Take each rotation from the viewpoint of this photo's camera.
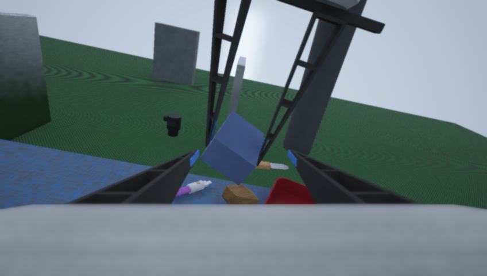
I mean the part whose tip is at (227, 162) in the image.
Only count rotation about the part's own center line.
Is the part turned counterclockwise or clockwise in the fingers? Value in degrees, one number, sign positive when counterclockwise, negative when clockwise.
-18
